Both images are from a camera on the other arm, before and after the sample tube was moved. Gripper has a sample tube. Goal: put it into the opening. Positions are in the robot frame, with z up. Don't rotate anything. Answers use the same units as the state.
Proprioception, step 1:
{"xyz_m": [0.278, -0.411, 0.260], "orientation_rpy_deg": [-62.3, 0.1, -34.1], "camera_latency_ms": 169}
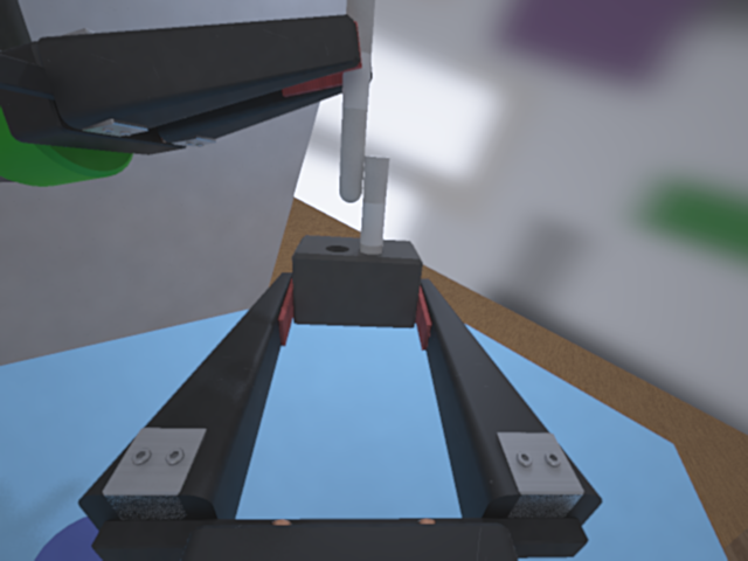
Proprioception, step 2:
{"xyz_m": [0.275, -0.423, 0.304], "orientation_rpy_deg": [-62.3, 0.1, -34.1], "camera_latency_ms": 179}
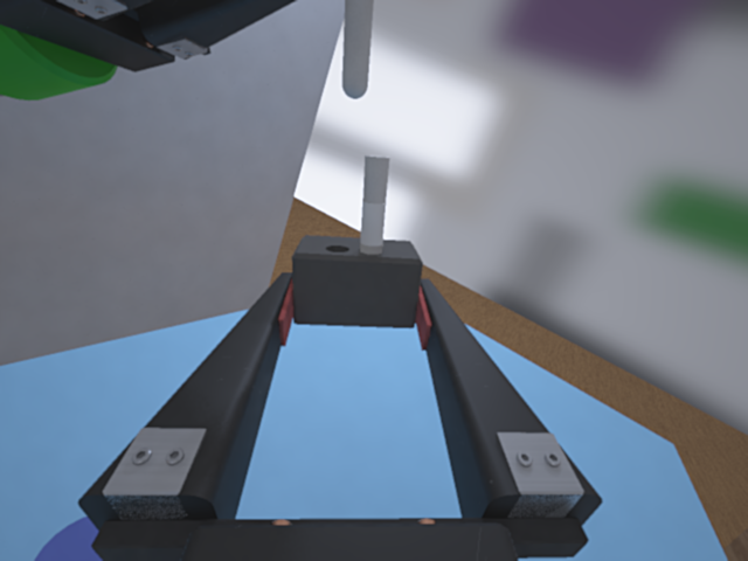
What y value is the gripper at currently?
-0.423 m
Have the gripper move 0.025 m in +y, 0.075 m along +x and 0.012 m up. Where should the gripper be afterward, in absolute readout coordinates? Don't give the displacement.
[0.350, -0.398, 0.316]
